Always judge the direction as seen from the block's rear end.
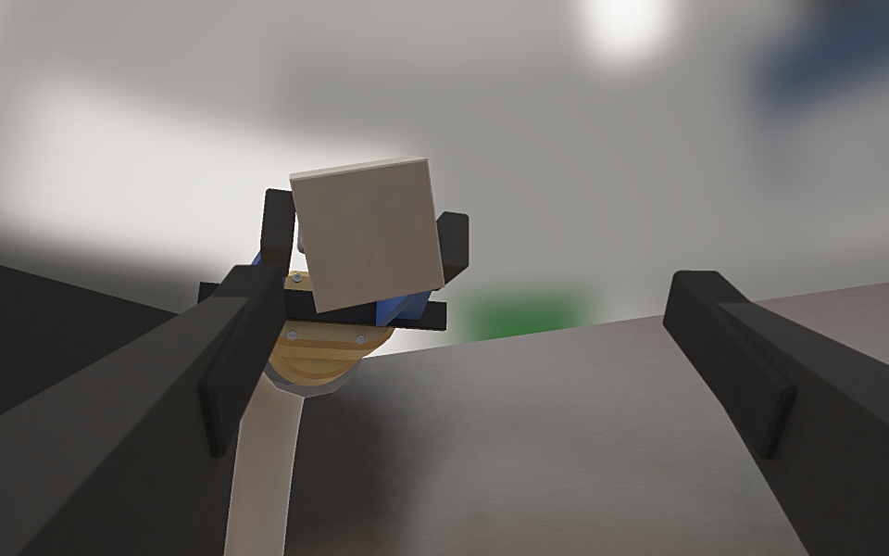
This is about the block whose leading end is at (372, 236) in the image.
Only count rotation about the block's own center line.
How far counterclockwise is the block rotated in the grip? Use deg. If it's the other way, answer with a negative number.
-17
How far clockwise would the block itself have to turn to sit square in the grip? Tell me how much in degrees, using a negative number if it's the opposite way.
-17
